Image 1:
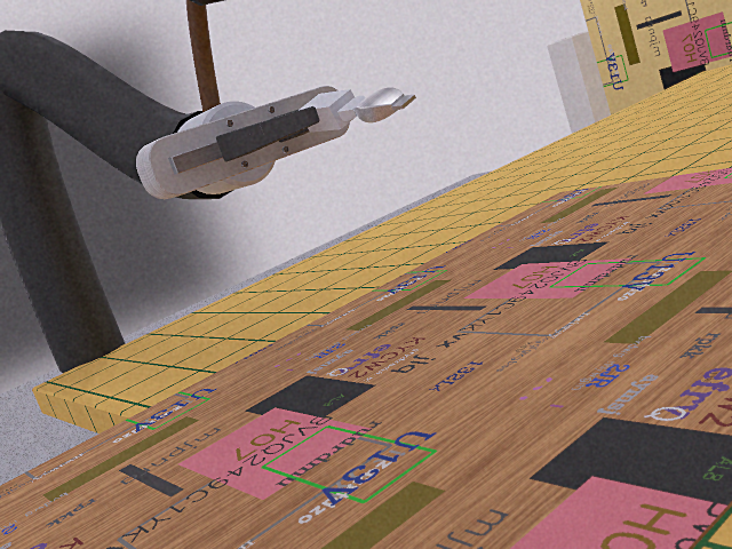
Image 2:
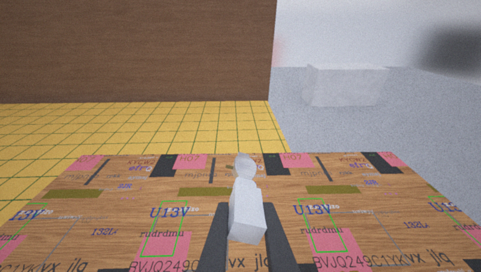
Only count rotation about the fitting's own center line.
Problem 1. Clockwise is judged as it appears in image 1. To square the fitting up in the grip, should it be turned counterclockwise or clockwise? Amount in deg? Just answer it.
Clockwise, 17 degrees
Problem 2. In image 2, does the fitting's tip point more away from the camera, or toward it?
Away
